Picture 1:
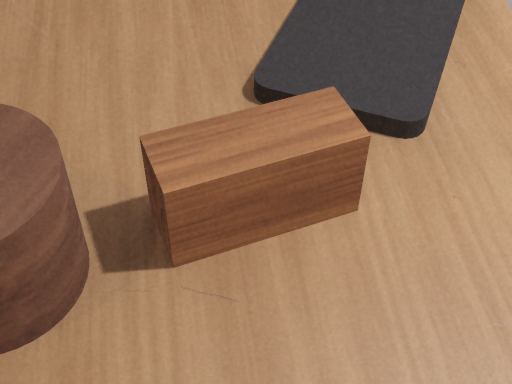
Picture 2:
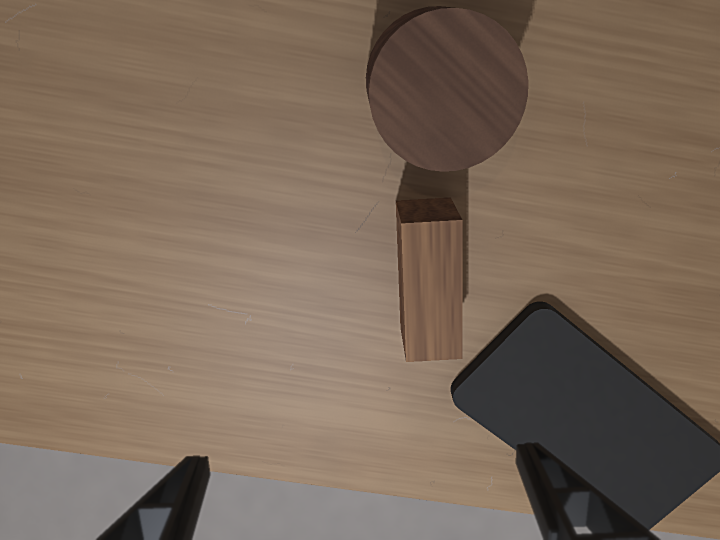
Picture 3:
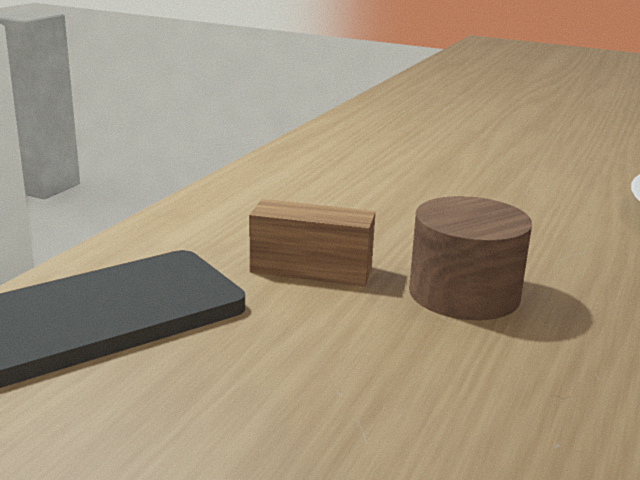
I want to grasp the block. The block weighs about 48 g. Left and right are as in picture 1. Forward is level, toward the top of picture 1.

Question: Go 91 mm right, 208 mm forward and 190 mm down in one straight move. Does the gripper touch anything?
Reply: No.
